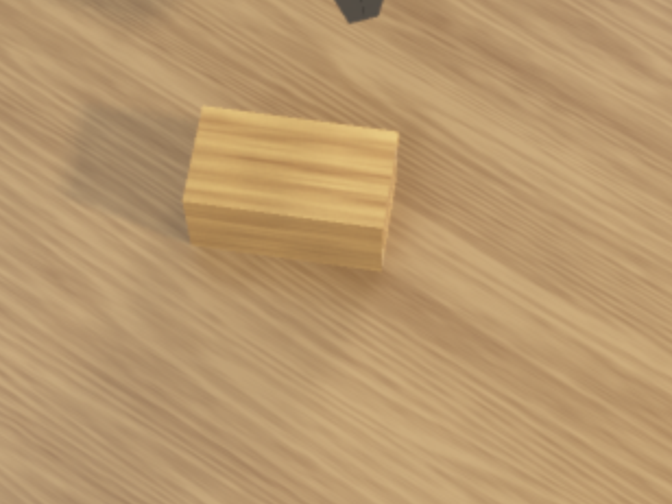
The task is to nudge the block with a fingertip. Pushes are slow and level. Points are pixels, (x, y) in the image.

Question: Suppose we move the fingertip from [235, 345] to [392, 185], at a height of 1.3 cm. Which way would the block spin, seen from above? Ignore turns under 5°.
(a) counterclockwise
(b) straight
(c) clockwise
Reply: a
